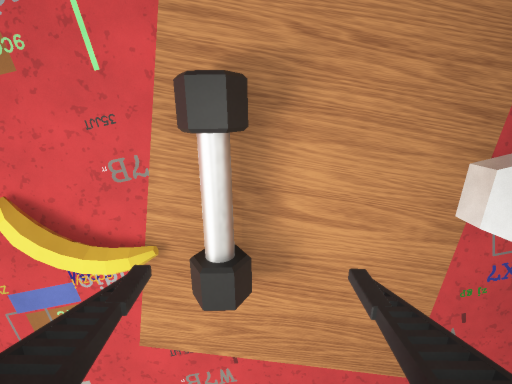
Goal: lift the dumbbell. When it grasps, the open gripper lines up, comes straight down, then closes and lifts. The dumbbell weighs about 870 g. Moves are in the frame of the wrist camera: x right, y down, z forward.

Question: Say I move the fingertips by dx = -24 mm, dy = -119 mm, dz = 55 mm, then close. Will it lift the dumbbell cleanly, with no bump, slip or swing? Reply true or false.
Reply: false

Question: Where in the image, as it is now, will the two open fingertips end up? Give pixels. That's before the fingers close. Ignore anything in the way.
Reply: (146, 85) and (290, 89)
